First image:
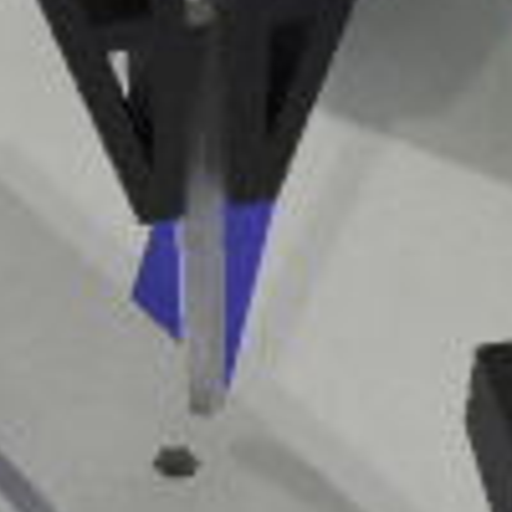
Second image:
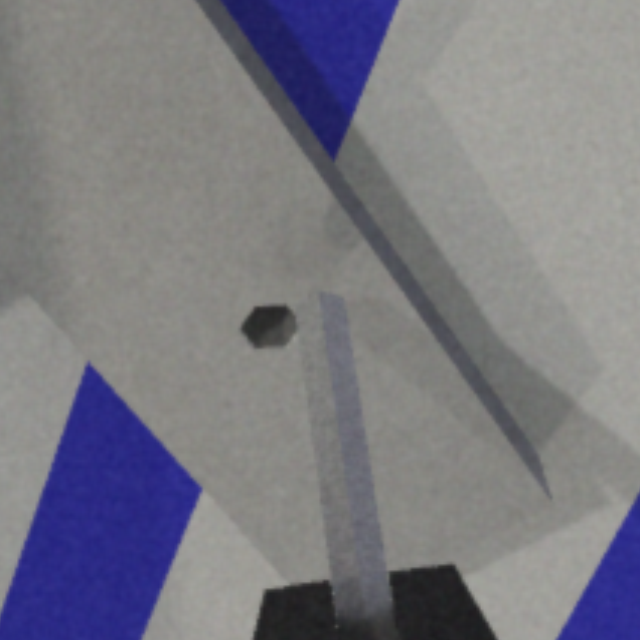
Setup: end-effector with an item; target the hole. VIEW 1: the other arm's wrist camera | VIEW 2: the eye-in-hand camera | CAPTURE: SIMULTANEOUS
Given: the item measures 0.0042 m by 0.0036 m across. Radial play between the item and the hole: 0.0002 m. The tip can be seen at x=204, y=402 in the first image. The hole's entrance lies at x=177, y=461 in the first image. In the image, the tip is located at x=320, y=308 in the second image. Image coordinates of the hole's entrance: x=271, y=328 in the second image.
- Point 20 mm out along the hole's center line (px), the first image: x=178, y=303
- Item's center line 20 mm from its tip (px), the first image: x=201, y=256
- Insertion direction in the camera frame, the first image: [0.00, 0.70, 0.72]
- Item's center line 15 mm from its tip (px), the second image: x=342, y=461
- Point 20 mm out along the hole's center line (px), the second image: x=309, y=513
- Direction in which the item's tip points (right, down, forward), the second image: [-0.17, -0.76, 0.63]
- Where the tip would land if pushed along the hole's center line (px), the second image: x=313, y=281
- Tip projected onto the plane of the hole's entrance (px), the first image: x=204, y=426
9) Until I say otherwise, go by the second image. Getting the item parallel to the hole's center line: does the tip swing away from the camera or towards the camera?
Away
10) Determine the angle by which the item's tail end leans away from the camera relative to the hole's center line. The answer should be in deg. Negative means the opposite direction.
4
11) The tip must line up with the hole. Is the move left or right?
Left
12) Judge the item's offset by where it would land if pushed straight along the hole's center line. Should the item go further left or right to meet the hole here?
left
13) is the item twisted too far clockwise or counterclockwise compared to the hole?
clockwise
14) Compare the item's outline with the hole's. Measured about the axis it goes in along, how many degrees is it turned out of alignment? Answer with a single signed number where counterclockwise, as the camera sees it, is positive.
-24 degrees
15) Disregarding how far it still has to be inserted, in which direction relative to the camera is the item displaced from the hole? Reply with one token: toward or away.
toward
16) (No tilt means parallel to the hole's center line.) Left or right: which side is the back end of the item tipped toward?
Left
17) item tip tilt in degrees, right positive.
3
